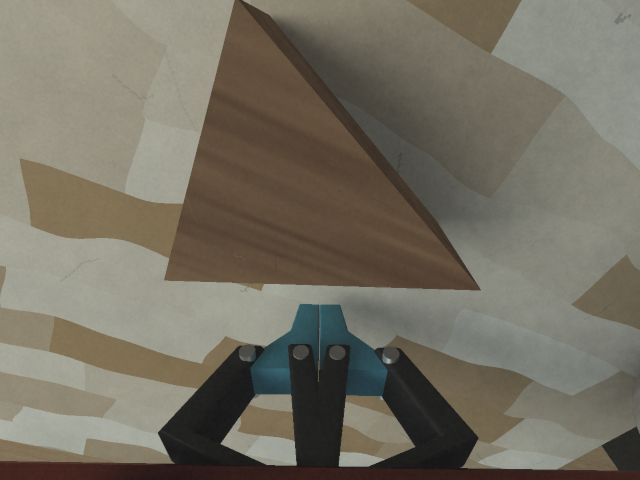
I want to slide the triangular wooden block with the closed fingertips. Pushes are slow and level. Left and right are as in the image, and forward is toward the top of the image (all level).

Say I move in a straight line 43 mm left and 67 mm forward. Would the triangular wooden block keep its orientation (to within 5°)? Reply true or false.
false

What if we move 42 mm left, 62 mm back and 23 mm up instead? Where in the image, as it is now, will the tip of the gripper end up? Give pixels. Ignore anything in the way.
[213, 471]
